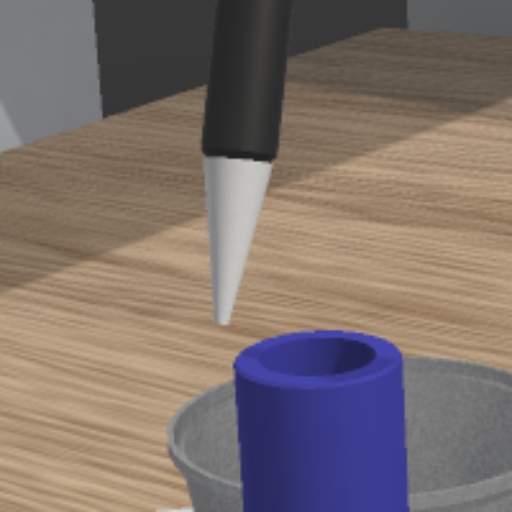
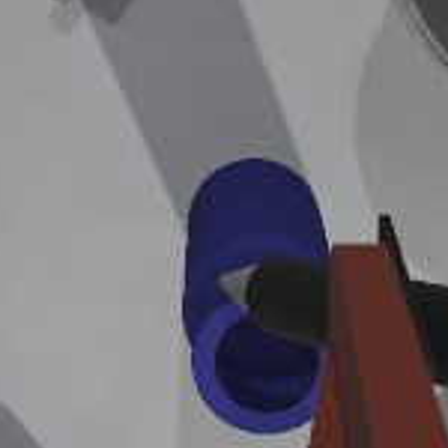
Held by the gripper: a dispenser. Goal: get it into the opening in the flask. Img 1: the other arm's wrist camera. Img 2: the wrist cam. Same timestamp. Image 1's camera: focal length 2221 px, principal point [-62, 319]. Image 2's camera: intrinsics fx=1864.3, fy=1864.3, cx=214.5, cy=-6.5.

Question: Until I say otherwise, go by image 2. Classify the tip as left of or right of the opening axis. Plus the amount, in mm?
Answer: 4.7 mm left
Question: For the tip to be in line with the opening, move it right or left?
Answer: right
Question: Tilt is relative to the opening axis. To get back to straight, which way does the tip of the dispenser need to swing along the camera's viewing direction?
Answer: Toward the camera
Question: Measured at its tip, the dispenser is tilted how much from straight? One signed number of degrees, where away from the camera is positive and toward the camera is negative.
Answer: +9.0°
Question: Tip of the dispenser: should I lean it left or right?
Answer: Right.
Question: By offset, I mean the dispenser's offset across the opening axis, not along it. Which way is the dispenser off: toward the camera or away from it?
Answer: Toward the camera, 11.7 mm.
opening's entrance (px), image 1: [317, 356]
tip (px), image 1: [221, 324]
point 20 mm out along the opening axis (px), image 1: [307, 190]
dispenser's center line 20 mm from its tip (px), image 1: [238, 157]
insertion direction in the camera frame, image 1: [0.10, 0.95, 0.30]
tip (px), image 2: [225, 281]
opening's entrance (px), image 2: [266, 362]
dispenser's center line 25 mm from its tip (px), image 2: [296, 298]
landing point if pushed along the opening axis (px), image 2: [225, 275]
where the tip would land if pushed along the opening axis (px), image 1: [222, 344]
